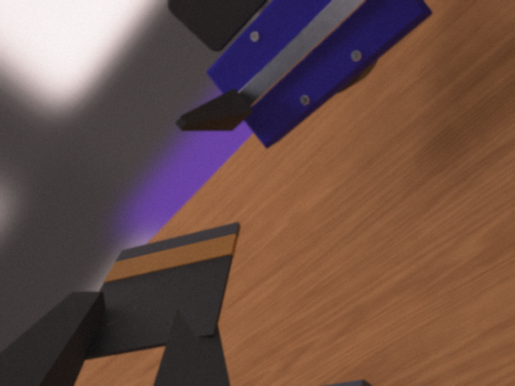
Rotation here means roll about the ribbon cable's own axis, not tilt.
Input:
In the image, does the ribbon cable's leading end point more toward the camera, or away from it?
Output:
Away
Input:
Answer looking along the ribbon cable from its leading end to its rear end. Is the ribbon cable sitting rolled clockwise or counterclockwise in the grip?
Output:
Clockwise
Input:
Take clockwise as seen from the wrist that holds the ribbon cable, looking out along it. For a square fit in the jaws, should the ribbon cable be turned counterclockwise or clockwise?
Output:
Clockwise
